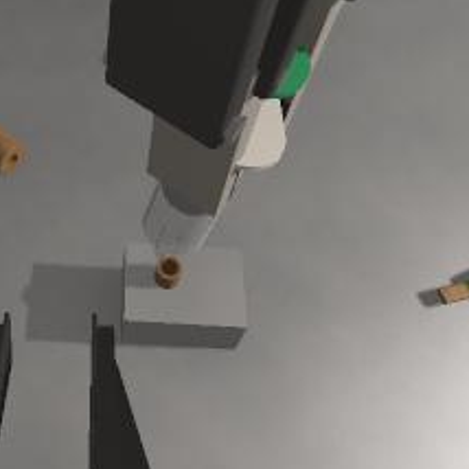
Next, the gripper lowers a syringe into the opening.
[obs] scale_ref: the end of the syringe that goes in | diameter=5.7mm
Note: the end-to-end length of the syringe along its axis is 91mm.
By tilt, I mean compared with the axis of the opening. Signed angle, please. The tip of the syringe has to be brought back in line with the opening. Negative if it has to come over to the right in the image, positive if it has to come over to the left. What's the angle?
-6°
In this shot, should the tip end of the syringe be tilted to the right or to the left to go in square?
It should be tilted to the right.
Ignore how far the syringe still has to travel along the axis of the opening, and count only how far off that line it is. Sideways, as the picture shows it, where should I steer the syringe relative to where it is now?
Further right
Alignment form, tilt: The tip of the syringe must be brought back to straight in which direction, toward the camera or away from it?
The tip must be brought back 3° away from the camera.
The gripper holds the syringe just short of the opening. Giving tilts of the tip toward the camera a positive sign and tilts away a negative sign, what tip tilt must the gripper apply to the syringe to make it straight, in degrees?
-3°
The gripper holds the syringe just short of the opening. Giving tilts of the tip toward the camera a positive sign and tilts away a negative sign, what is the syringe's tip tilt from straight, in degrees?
+3°
